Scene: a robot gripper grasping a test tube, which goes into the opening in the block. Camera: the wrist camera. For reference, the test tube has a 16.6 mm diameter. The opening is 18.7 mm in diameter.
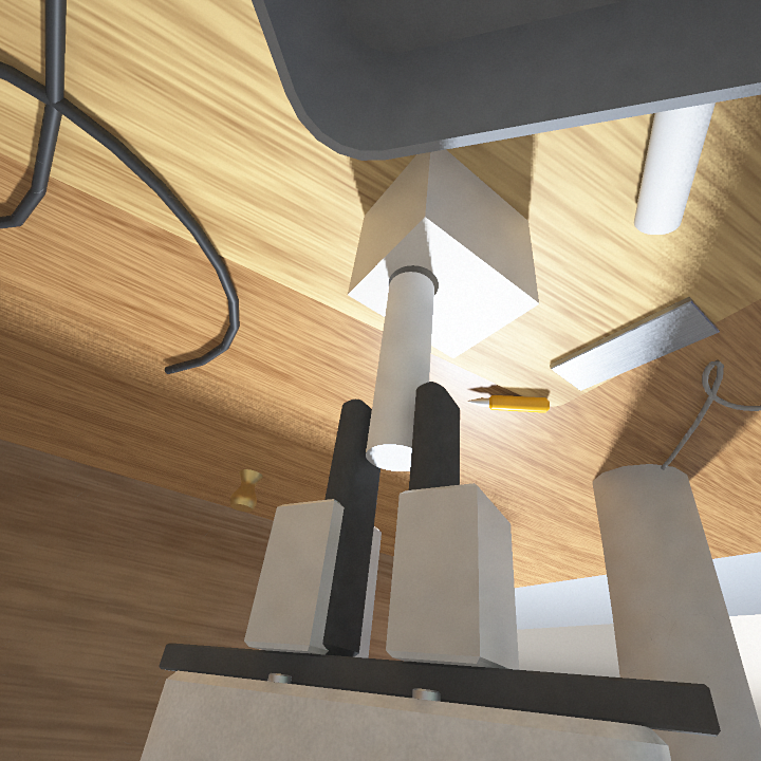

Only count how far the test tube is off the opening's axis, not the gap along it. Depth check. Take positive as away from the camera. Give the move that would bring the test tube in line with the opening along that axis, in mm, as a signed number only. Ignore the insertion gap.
+0.9

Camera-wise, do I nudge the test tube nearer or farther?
farther

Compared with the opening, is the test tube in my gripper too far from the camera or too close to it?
It's too close to the camera.
